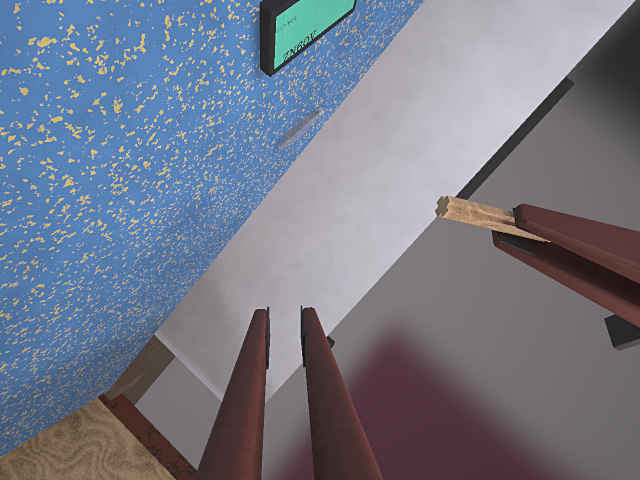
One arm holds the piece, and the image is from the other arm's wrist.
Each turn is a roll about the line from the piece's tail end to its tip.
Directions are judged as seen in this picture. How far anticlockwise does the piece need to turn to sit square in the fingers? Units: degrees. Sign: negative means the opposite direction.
-7

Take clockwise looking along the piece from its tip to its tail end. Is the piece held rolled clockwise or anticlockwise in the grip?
anticlockwise

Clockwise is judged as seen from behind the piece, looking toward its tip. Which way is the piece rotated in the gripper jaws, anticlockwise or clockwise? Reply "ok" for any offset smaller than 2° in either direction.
clockwise
